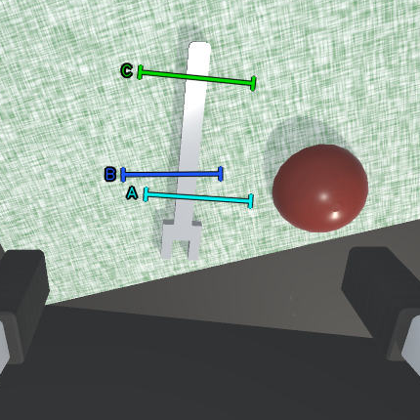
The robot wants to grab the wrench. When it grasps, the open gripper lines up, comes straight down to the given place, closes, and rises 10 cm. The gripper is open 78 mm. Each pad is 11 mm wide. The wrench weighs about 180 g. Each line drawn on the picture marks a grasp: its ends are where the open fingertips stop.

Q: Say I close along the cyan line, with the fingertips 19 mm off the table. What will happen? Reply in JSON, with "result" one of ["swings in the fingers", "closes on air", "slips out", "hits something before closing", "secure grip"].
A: {"result": "closes on air"}
